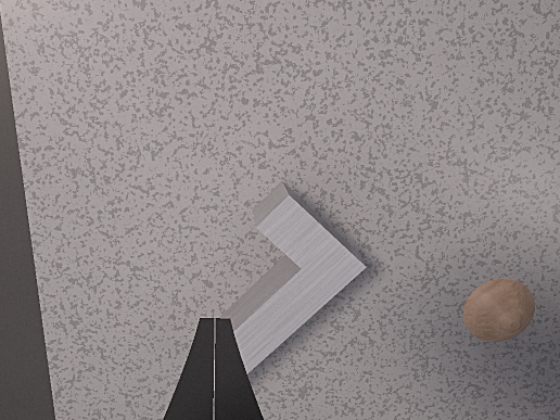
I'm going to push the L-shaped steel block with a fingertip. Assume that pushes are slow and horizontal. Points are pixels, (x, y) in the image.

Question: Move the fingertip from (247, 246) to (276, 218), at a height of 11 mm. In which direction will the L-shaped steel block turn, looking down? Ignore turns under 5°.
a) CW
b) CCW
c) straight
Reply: a
